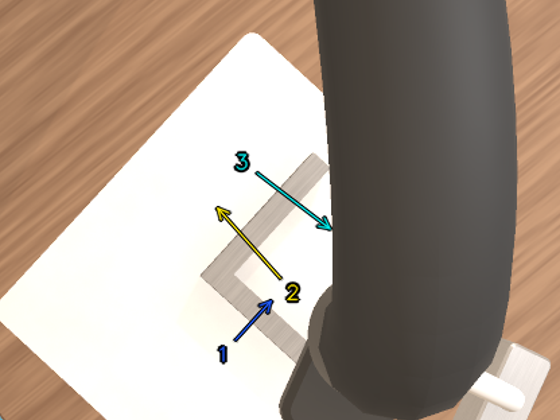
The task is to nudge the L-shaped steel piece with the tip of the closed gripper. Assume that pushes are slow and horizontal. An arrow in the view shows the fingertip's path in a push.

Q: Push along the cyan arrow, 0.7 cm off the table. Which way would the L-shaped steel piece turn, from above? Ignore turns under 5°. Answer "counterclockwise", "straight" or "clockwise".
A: clockwise
